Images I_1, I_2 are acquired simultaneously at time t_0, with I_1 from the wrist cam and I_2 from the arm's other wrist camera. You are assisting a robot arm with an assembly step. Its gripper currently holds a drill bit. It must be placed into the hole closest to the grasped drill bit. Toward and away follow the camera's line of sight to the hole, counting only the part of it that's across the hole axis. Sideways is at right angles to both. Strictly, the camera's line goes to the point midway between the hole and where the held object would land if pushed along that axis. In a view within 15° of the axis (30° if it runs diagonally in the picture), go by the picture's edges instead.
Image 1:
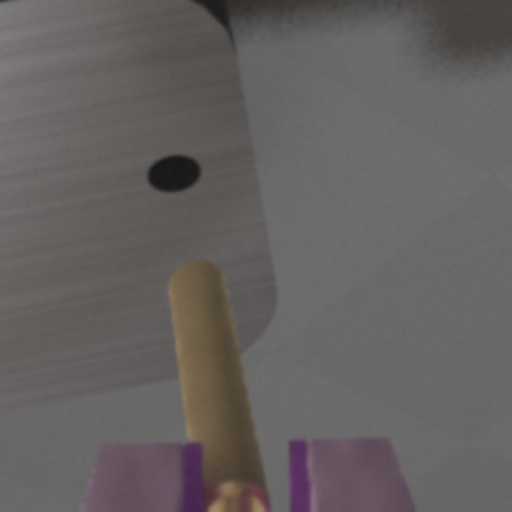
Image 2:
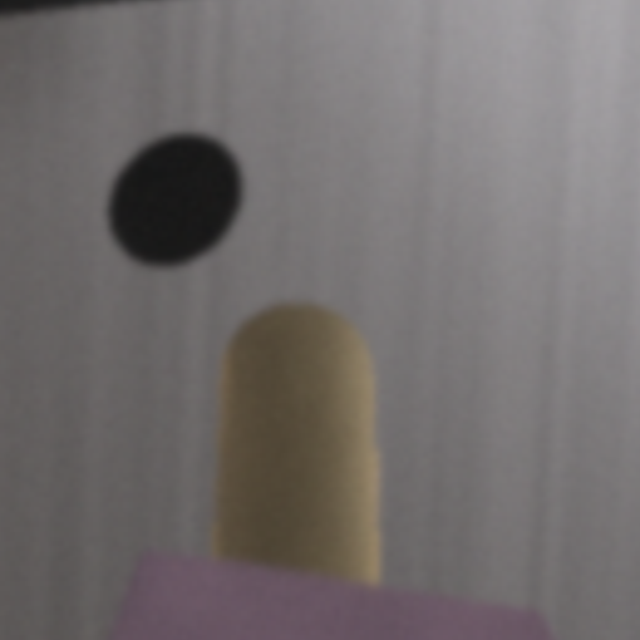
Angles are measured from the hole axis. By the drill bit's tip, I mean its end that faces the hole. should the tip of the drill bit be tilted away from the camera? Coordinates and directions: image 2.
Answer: no

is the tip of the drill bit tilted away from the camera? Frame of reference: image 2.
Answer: yes

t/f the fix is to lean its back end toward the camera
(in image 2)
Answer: false

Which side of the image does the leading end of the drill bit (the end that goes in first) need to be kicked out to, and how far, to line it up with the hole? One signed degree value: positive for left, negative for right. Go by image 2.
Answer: 17°

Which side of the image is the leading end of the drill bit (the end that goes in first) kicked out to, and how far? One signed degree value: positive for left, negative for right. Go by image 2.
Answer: -17°

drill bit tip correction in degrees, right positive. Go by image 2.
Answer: -17

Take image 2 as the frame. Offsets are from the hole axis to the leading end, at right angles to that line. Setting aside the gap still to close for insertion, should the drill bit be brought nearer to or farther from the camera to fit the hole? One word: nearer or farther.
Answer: farther

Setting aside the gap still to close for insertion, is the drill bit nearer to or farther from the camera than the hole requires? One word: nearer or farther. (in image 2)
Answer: nearer
